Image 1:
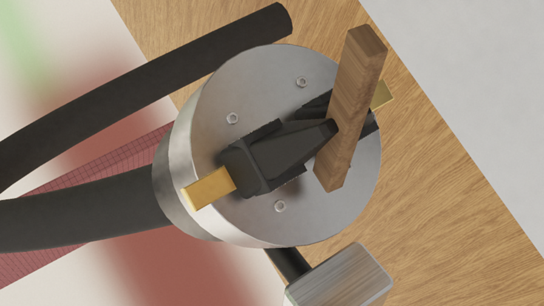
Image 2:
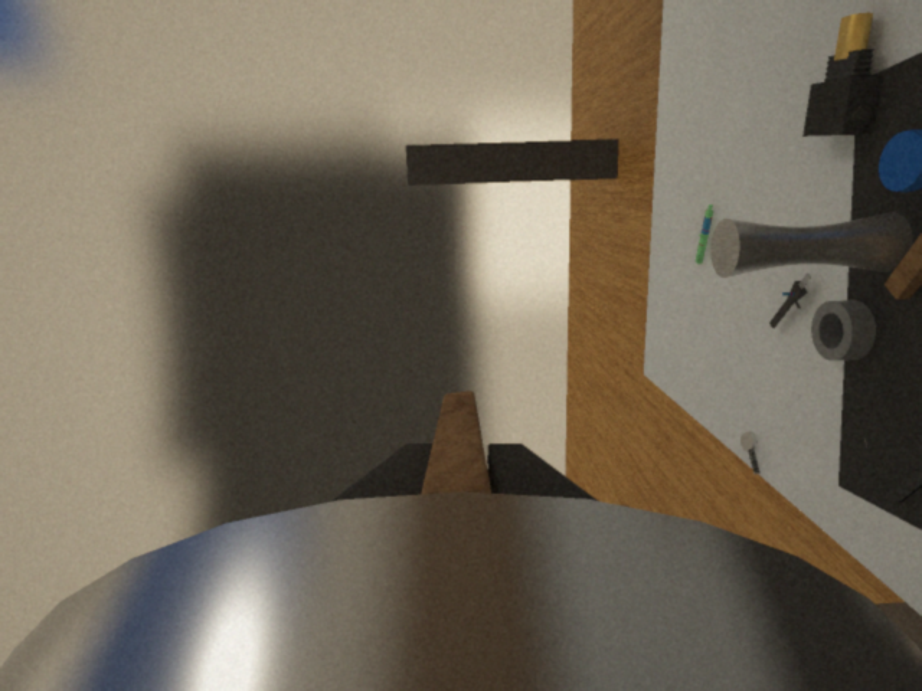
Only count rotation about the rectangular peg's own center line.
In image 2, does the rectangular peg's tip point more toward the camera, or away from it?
Away

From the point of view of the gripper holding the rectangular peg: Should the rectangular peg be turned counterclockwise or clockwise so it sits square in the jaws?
Clockwise

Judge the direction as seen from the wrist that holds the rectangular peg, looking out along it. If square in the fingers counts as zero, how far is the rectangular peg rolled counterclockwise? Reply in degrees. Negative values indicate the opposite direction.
8

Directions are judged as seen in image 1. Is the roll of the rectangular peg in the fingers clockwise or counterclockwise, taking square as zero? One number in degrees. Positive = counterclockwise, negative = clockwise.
-8
